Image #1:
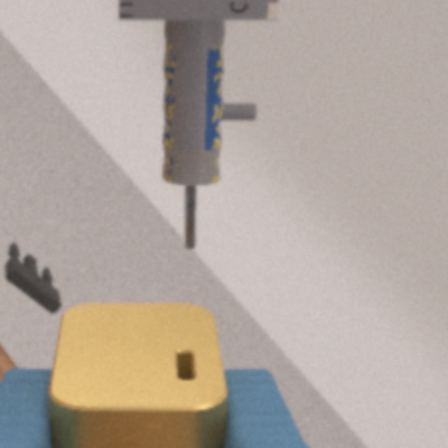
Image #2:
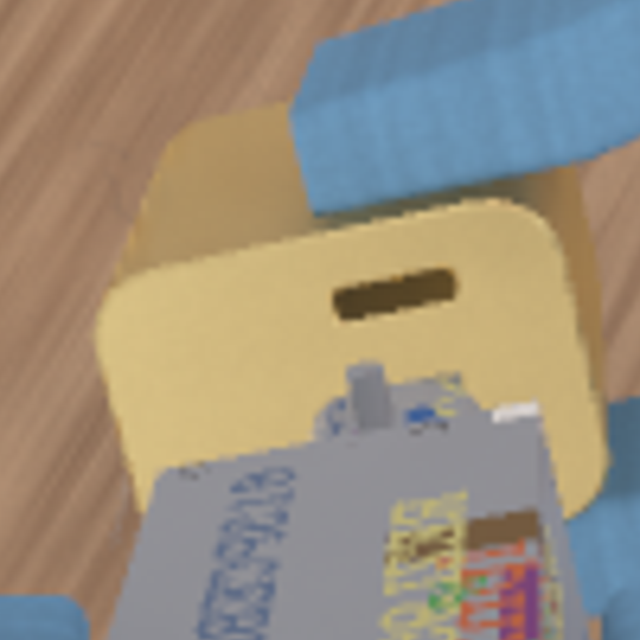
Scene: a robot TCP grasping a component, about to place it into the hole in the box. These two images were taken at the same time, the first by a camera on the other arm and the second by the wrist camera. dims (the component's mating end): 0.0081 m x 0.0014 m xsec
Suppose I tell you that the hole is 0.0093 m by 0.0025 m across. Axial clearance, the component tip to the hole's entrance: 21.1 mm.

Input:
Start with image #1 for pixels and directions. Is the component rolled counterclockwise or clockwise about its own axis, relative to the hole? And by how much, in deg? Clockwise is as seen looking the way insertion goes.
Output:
1° clockwise
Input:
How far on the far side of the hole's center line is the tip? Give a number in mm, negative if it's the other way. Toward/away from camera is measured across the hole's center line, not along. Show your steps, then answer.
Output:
Image #1: tip at (189, 238), hole at (185, 364)
Image #2: tip at (405, 391), hole at (394, 296)
Let g be the gap along the axis, d the offset away from image #1's camera, and s the offset to the right in image #1
s ≈ 0.2 mm
In image #1 it looks 17.8 mm out along the axis: 0.88 g + 0.47 d = 17.8
In image #2 it looks 1.6 mm across the axis (right is positive): -0.95 d - 0.3 s = 1.6
Solving: g = 21.2 mm, d = -1.7 mm
So: -1.7
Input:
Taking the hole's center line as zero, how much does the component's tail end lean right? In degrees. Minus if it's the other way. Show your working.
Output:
Tip at (189, 238)
30 mm back along its center line: (194, 25)
If it were straight, that would be at (194, 25)
The difference has a component of 0.0 px left
At about 7.61 px/mm, that's 0.0 / 7.61 = 0.0 mm
Its tail end leans asin(0.0 / 30) = 0° that way
So: 0
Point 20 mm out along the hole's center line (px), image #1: (187, 241)
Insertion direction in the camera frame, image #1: [0.00, 0.93, 0.36]
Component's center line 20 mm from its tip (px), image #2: (392, 506)
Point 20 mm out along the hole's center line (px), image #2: (381, 392)
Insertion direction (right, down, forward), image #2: [0.07, -0.27, 0.96]
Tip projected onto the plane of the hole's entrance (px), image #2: (417, 290)
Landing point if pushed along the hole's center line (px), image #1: (186, 369)
